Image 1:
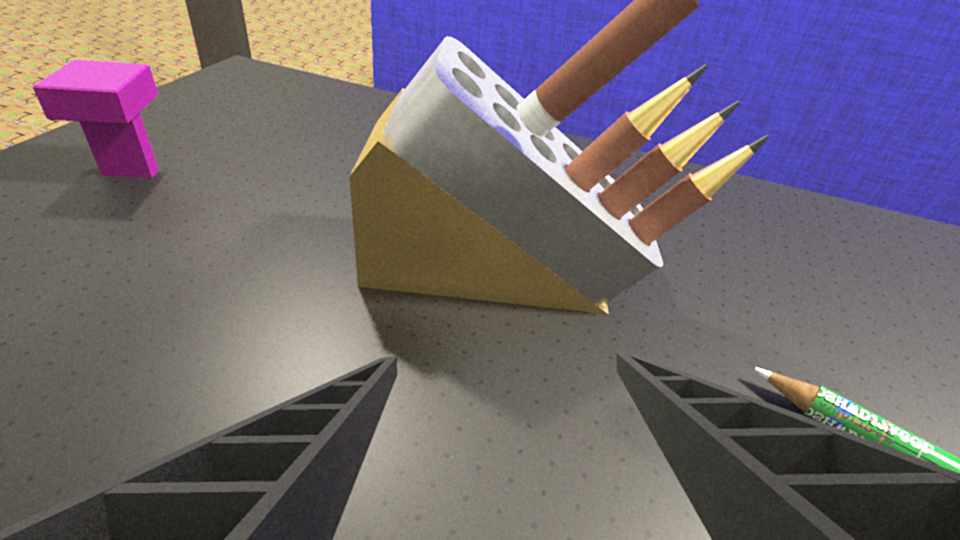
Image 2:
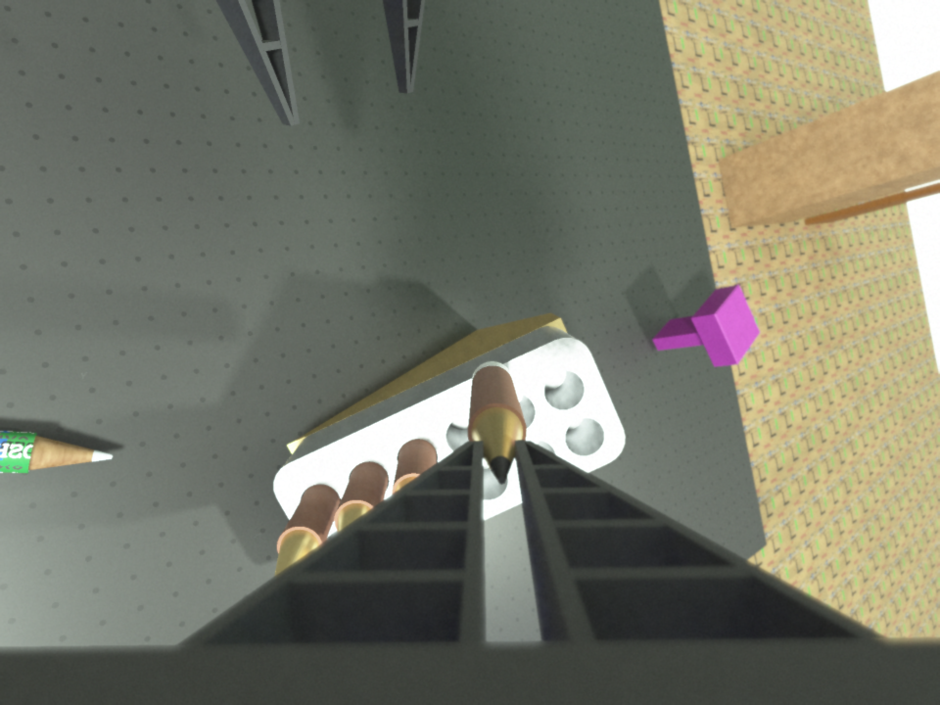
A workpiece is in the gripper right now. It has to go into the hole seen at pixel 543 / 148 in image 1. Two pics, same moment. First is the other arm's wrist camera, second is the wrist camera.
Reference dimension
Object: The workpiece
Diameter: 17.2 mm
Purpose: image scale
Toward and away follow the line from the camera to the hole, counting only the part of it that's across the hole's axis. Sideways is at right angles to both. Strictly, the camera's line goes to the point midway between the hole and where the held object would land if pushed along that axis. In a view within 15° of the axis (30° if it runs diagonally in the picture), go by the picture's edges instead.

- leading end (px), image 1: (529, 122)
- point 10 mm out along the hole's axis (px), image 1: (558, 134)
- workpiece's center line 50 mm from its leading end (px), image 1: (625, 38)
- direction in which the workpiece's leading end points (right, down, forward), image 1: [-0.68, 0.49, 0.54]
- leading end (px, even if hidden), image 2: (492, 381)
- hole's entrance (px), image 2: (466, 435)
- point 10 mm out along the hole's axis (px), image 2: (467, 443)
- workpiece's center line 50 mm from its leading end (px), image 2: (494, 410)
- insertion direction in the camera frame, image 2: [-0.06, -0.17, 0.98]
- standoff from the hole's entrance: 12 mm
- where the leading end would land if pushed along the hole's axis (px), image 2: (489, 375)
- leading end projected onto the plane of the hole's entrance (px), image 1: (511, 140)
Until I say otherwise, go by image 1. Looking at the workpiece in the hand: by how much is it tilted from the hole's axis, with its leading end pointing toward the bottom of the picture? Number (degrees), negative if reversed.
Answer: -4
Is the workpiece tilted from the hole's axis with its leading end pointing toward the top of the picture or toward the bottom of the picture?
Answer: up
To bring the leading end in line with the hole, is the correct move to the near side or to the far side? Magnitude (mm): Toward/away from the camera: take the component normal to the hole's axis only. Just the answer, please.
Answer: far side, 27 mm
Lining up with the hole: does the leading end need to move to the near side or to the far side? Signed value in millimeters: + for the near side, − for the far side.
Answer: -27
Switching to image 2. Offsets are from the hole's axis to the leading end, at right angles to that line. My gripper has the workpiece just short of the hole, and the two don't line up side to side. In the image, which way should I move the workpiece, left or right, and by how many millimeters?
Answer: Left, 17 mm
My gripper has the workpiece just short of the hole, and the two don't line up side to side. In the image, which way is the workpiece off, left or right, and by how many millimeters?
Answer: Right, 17 mm
